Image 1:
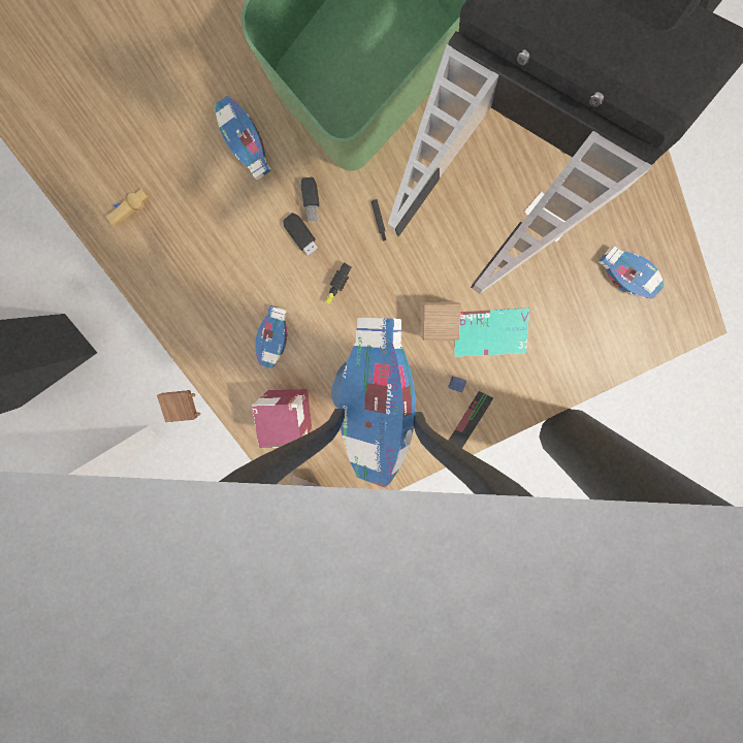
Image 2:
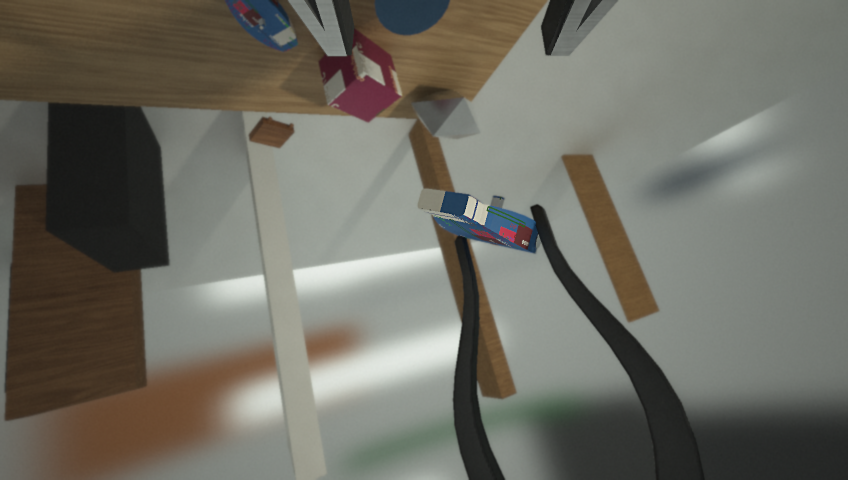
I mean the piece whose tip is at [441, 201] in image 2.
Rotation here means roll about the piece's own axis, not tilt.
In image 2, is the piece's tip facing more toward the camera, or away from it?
Toward
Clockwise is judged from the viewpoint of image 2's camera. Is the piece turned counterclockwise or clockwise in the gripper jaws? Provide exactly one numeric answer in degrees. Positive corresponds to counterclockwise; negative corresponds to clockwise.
-32.0
